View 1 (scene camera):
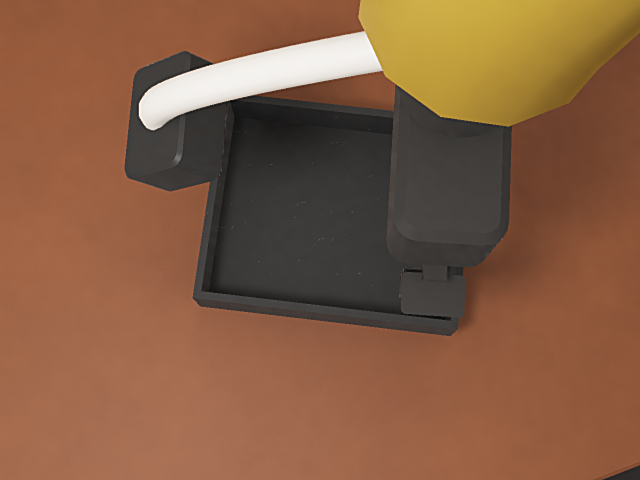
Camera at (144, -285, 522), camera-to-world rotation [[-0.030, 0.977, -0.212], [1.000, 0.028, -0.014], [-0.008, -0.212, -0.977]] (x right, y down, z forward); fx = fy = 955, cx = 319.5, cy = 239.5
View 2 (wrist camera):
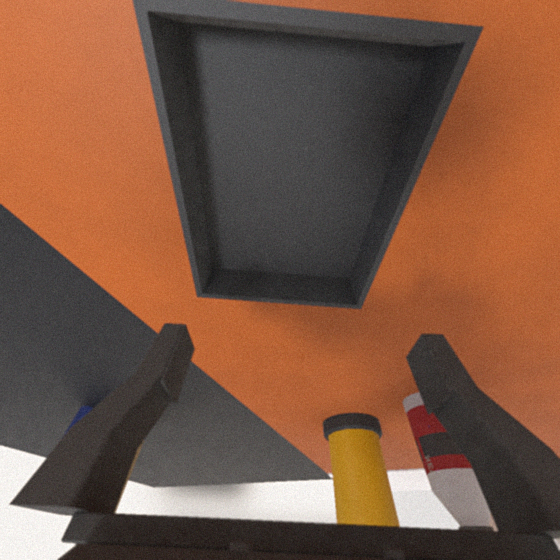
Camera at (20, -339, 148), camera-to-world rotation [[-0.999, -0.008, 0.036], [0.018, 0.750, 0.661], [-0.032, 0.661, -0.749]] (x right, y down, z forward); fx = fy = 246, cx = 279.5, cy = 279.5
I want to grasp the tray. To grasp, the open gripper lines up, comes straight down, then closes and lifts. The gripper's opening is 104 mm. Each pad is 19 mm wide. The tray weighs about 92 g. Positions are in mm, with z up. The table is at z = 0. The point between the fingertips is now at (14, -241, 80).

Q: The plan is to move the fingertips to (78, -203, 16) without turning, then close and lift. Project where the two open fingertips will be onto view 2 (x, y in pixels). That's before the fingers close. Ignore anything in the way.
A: (147, 296) and (280, 301)

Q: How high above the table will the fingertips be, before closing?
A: 16 mm

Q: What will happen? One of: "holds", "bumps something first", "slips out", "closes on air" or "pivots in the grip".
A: closes on air
